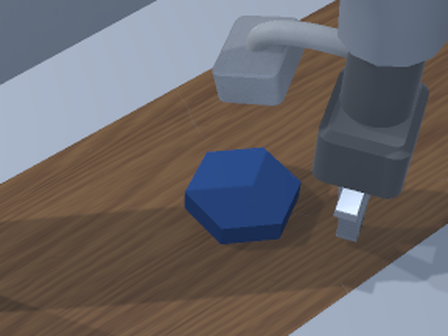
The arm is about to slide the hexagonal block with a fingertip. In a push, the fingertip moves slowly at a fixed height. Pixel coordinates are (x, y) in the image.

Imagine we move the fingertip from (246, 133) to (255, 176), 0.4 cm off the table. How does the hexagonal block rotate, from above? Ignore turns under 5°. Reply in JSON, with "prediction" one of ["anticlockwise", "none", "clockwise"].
{"prediction": "clockwise"}
